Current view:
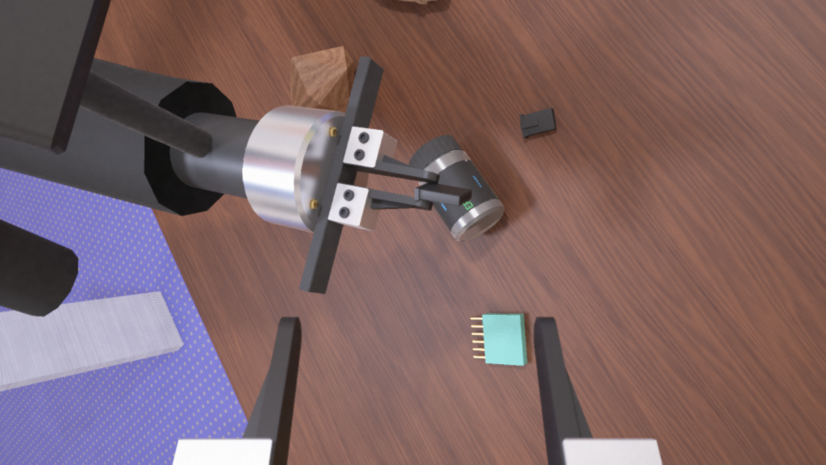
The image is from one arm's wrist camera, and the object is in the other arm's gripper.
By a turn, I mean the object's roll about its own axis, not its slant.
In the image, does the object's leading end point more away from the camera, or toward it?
Toward
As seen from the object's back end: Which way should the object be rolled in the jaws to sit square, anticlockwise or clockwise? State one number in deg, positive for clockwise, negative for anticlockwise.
-26.2
